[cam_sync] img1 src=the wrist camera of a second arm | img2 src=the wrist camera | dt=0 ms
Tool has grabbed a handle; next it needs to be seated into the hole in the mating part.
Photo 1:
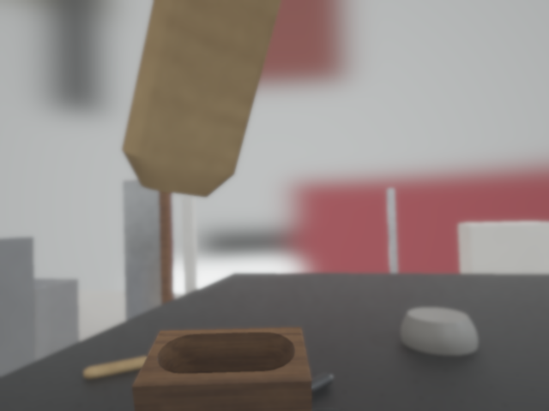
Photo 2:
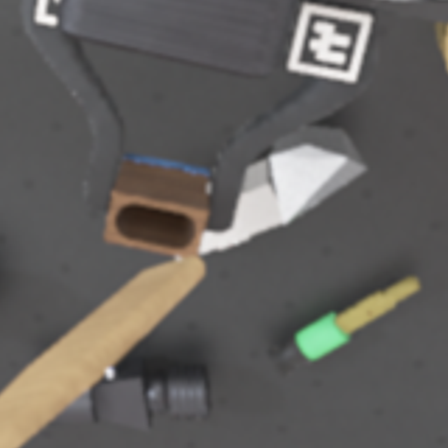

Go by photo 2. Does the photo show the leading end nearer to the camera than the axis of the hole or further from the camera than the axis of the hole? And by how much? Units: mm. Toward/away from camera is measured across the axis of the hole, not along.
2.3 mm further
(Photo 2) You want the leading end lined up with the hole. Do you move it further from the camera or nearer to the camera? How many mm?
2.3 mm nearer
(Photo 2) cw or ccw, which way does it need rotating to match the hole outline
cw
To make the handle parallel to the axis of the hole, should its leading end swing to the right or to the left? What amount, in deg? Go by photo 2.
17 degrees left
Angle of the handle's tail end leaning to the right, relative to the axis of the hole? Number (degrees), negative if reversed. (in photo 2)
-17
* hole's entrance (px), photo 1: [227, 351]
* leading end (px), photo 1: [175, 191]
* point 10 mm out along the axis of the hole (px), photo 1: [224, 287]
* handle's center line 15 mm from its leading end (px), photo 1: [202, 80]
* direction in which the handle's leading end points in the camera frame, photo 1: [-0.27, 0.95, 0.17]
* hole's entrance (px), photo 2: [155, 226]
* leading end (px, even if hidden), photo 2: [176, 270]
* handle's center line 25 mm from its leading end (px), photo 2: [137, 305]
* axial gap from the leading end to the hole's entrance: 23.6 mm
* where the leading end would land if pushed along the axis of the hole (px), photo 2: [179, 238]
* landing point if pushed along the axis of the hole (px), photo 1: [186, 345]
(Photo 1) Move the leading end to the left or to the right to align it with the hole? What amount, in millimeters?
5.8 mm right
